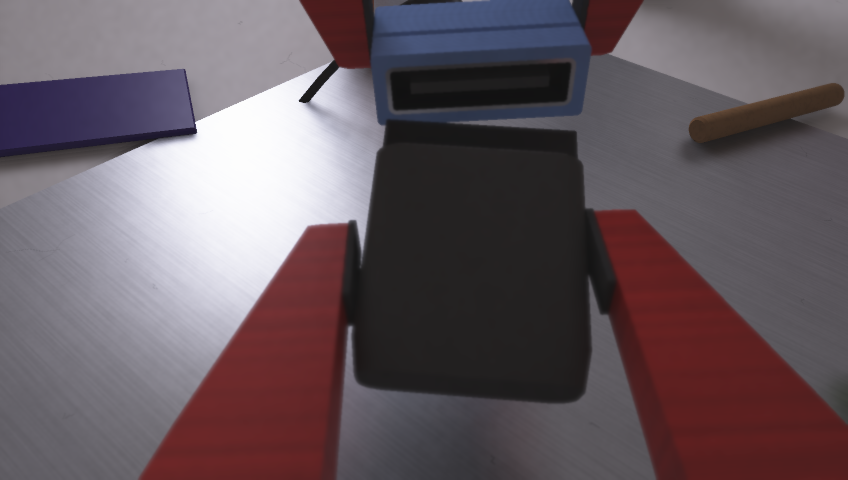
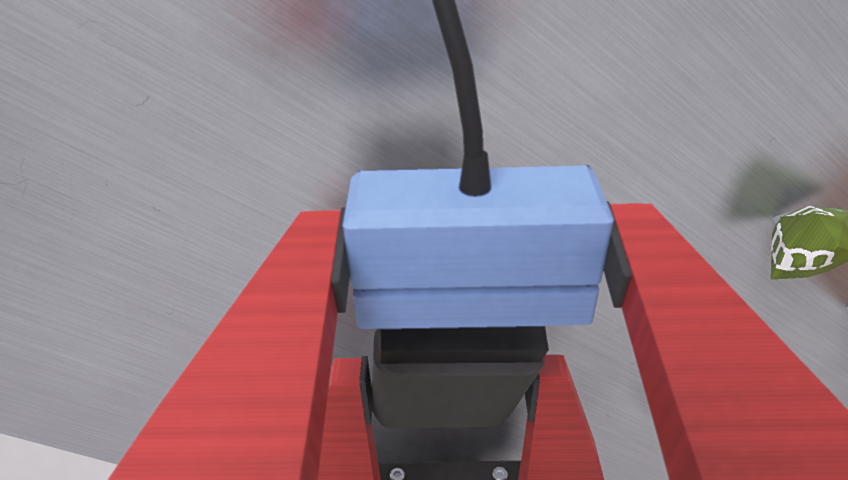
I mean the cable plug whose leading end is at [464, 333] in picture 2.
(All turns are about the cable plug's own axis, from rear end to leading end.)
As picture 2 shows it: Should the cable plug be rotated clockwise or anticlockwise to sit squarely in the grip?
clockwise
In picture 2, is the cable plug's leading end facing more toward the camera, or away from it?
toward
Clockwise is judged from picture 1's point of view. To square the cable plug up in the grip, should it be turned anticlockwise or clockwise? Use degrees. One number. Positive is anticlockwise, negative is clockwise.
2
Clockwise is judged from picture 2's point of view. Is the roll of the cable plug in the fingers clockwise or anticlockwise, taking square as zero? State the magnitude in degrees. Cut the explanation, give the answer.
anticlockwise, 2°
